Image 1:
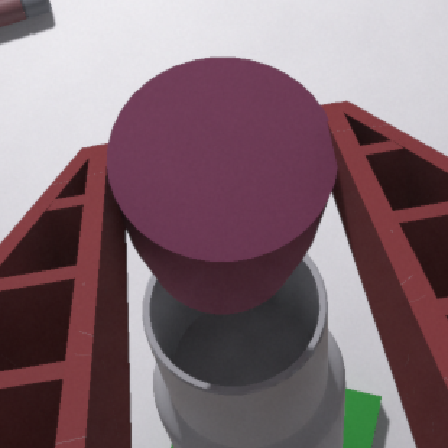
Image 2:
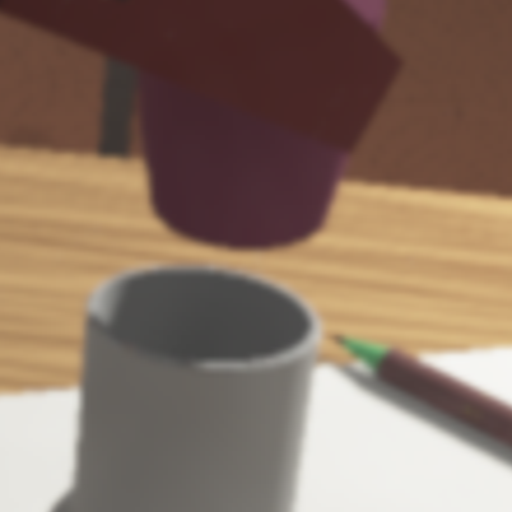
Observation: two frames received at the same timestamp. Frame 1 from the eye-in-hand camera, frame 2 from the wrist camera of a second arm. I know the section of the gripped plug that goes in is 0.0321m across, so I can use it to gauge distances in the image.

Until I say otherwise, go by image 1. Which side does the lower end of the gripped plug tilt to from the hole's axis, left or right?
left
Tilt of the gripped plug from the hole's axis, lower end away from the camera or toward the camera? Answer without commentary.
away
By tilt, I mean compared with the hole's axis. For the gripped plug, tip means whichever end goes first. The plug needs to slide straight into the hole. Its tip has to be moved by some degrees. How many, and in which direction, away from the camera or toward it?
5.0 degrees, toward the camera.
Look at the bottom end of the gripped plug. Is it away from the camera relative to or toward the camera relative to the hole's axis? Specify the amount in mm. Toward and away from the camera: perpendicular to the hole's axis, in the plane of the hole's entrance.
away, 4.6 mm
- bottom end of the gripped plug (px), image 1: (221, 244)
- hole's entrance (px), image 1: (233, 305)
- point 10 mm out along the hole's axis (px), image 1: (229, 282)
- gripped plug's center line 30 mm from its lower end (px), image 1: (221, 166)
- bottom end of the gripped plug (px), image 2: (238, 206)
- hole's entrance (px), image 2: (203, 312)
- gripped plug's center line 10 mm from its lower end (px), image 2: (244, 146)
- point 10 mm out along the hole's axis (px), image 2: (209, 252)
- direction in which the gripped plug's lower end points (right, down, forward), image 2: [0.00, 0.84, 0.54]
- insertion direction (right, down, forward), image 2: [-0.03, 0.89, 0.45]
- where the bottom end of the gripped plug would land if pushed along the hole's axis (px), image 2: (227, 306)
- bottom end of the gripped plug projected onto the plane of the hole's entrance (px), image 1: (229, 283)
